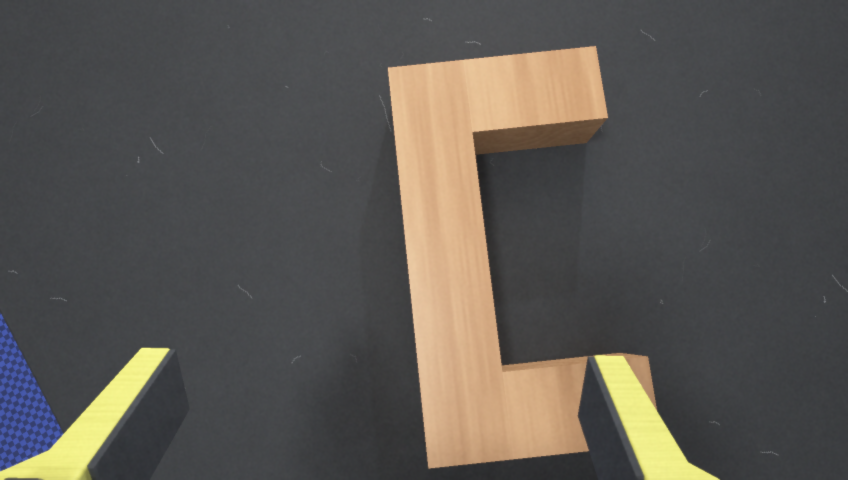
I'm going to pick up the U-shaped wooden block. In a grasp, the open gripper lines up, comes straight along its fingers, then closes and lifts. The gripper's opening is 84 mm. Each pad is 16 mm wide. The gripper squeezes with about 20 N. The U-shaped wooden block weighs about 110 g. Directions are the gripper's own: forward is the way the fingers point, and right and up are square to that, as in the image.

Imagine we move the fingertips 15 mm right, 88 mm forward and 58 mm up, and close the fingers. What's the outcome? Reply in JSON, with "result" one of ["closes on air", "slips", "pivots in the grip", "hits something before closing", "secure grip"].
{"result": "closes on air"}

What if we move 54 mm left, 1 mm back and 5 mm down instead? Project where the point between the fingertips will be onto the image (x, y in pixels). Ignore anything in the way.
(129, 400)

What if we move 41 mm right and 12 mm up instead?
(585, 338)
